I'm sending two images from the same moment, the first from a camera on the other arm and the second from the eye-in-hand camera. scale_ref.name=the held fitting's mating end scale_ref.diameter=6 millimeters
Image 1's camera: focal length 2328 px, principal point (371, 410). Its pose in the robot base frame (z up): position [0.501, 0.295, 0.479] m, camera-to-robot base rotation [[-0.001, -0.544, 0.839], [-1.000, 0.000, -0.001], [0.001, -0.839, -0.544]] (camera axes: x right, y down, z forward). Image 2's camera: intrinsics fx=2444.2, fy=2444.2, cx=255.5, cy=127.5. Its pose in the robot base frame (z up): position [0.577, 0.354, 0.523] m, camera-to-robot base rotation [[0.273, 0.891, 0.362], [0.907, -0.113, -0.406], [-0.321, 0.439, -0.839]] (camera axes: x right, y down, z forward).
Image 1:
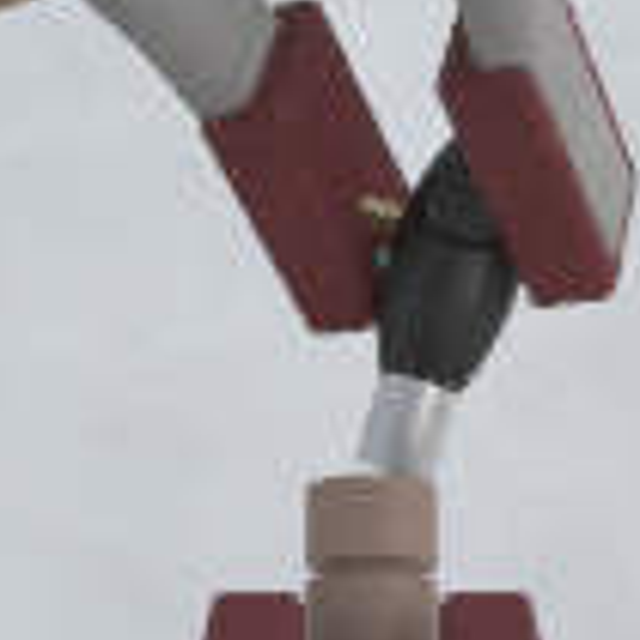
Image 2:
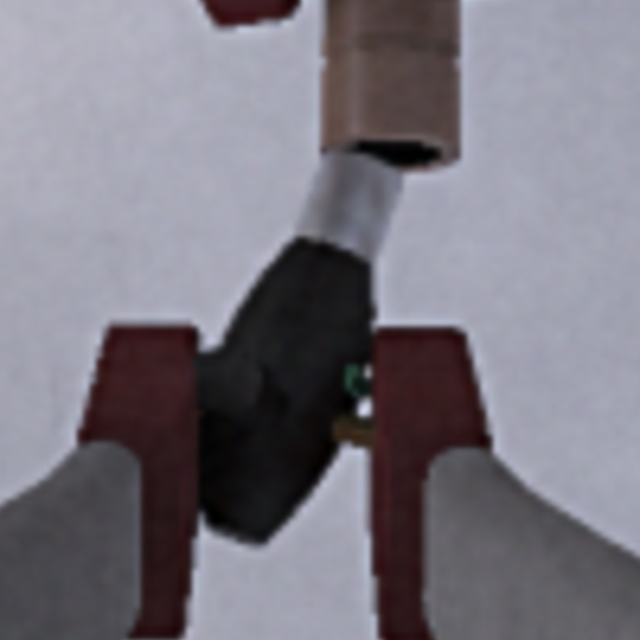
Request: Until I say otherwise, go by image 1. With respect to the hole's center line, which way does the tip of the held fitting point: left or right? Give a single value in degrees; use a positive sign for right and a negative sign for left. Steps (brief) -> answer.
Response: Tip at (394, 471)
20 mm back along its center line: (469, 214)
If it were straight, that would be at (393, 214)
The difference has a component of 74.6 px right
At about 13.4 px/mm, that's 74.6 / 13.4 = 5.6 mm
Its back end leans asin(5.6 / 20) = 16° that way, so its tip points left
=> -16
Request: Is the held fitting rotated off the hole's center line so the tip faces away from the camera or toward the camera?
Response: Away
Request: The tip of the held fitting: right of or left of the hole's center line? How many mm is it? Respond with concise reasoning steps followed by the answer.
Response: Tip at (394, 471), hole at (371, 488)
Gap along the axis ≈ 1.1 mm
Pushed straight in, it lands at (394, 485)
Its miss has a component of 22.3 px right
Scale that way ≈ 13.64 px/mm
Offset = 22.3 / 13.64 = 1.6 mm
=> Right, 1.6 mm
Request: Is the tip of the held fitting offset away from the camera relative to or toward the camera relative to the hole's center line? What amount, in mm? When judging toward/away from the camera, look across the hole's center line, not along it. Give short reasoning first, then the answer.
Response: Image 1: tip at (394, 471), hole at (371, 488)
Image 2: tip at (363, 168), hole at (391, 154)
Let g be the gap along the axis, d the offset away from image 1's camera, and s the offset to the right in image 1
s ≈ 1.6 mm
In image 1 it looks 1.3 mm out along the axis: 0.98 g - 0.21 d = 1.3
In image 2 it looks 0.9 mm out along the axis: 0.96 g + 0.27 d + 0.11 s = 0.9
Solving: g = 1.1 mm, d = -1.2 mm
=> Toward, 1.2 mm
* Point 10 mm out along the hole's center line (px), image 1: (371, 358)
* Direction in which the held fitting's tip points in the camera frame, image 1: [-0.28, 0.96, -0.08]
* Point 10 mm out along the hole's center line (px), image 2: (391, 296)
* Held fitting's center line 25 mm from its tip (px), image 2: (240, 511)
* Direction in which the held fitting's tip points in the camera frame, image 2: [0.33, -0.89, 0.31]
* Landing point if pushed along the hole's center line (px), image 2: (363, 153)
